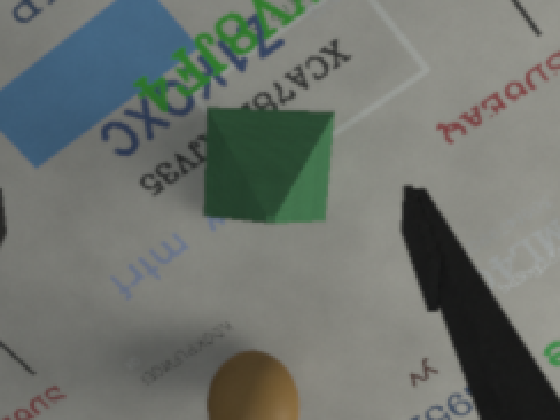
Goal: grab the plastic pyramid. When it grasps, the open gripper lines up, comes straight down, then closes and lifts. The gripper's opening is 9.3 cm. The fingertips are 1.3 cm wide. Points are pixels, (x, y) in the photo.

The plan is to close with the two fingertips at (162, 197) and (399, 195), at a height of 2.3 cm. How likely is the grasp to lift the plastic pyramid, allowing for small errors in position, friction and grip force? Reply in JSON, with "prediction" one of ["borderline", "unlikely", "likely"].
{"prediction": "borderline"}
